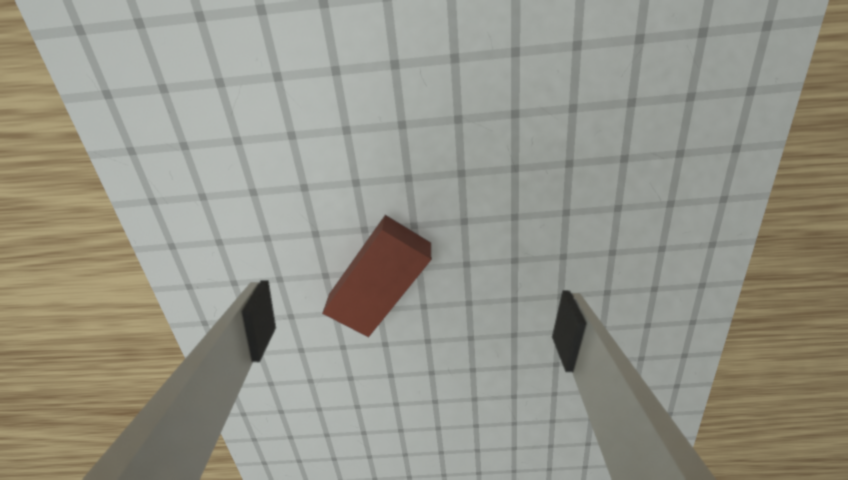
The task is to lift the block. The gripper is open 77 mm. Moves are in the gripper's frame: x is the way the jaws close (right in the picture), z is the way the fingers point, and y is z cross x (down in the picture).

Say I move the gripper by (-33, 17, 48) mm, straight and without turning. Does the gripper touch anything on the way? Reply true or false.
false
